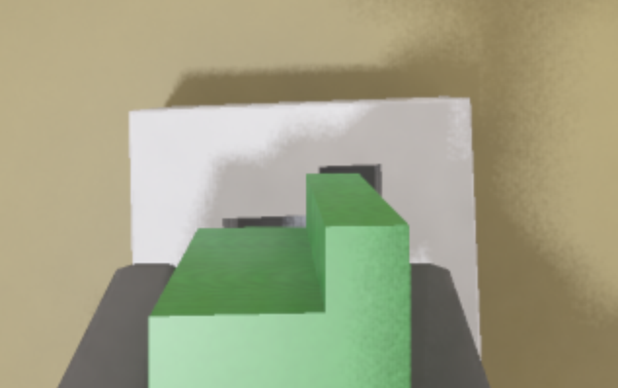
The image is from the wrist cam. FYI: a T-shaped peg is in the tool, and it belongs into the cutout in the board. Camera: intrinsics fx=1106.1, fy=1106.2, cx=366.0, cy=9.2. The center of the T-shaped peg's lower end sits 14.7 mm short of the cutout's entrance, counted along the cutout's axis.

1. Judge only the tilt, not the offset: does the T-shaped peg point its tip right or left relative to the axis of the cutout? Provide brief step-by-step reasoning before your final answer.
Tip at (278, 254)
50 mm back along its center line: (280, 346)
If it were straight, that would be at (251, 347)
The difference has a component of 29.7 px right
At about 12.25 px/mm, that's 29.7 / 12.25 = 2.4 mm
Its tail end leans asin(2.4 / 50) = 3° that way, so its tip points left
=> Left
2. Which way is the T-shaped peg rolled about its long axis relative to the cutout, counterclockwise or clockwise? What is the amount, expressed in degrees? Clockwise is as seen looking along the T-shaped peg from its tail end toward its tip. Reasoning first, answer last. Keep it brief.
Across its tip, its midline runs from (197, 256) to (358, 253)
Matched to the cutout, that would run from (197, 258) to (358, 251)
So it's rolled about 2° clockwise
=> 2 deg clockwise
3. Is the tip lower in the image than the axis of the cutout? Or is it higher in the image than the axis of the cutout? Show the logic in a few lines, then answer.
Tip at (278, 254), cutout at (304, 248)
Gap along the axis ≈ 14.7 mm
Pushed straight in, it lands at (283, 239)
Its miss has a component of 9.1 px up in the image
Scale that way ≈ 7.23 px/mm
Offset = 9.1 / 7.23 = 1.3 mm
=> Higher
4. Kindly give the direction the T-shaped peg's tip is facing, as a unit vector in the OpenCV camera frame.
[-0.08, 0.07, 0.99]
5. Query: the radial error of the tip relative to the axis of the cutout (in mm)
3.2
